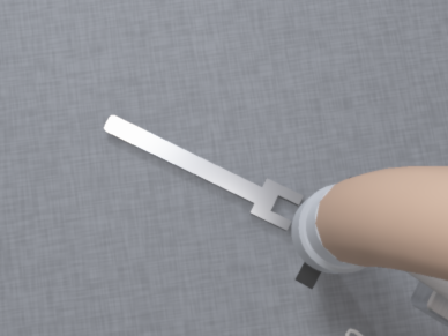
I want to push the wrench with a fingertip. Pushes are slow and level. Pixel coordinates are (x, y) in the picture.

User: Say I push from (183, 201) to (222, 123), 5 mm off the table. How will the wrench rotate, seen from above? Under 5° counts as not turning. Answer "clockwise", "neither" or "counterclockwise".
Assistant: clockwise
